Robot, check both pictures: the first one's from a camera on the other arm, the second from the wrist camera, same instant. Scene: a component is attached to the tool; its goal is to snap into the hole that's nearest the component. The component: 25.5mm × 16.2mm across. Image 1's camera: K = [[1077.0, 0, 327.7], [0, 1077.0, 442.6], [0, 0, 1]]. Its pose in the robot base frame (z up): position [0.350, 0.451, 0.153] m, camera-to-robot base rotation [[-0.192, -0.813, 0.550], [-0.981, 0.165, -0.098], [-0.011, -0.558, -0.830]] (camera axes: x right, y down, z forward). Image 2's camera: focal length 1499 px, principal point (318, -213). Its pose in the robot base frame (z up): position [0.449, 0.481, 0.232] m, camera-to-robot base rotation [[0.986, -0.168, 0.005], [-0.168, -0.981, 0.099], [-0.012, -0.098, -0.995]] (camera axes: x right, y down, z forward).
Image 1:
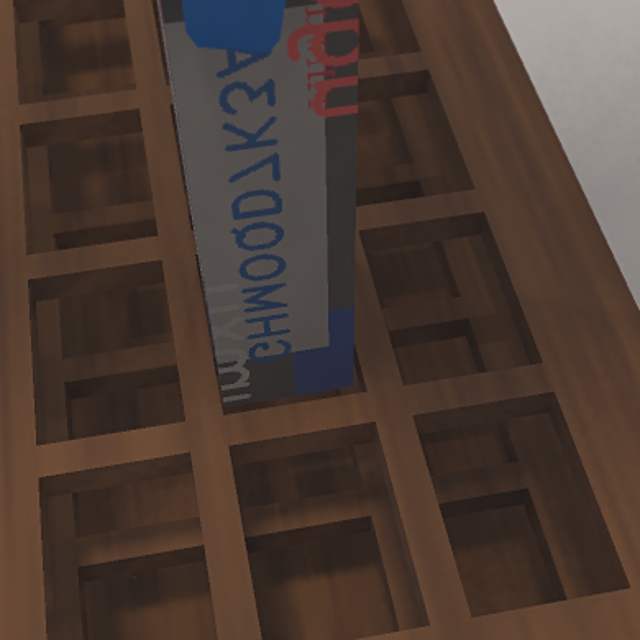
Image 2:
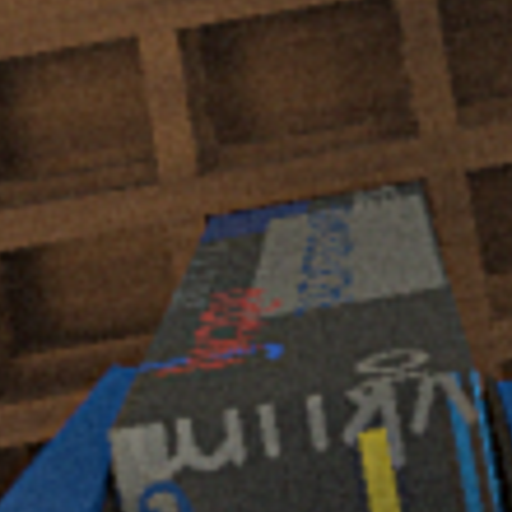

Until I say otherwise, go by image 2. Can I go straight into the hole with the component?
Yes. It's lined up and straight, so guide it straight in.
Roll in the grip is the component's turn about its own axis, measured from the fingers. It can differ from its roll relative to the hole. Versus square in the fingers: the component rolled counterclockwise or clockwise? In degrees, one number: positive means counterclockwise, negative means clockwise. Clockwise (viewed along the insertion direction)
12
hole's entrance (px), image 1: (277, 319)
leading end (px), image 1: (272, 320)
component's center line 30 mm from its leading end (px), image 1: (257, 138)
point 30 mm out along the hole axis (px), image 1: (263, 137)
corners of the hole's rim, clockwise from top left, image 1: (195, 254), (325, 235), (367, 391), (223, 415)
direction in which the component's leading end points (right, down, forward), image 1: [0.01, 0.55, 0.83]
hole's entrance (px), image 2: (328, 271)
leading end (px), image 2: (326, 266)
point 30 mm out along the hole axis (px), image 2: (327, 338)
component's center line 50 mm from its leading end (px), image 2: (319, 393)
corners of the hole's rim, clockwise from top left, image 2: (204, 215), (427, 177), (454, 328), (228, 367)
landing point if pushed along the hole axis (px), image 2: (326, 266)
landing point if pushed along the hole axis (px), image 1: (272, 321)
